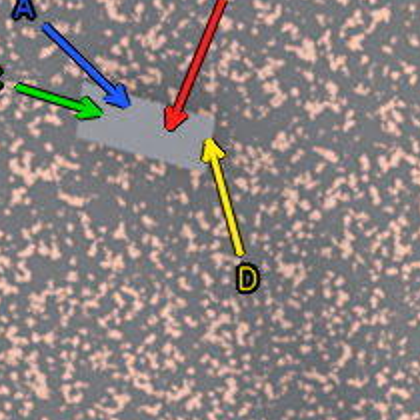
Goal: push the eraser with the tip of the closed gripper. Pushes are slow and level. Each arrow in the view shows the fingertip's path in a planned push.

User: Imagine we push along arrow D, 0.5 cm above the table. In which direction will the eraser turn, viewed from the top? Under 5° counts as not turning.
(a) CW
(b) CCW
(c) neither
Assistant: b
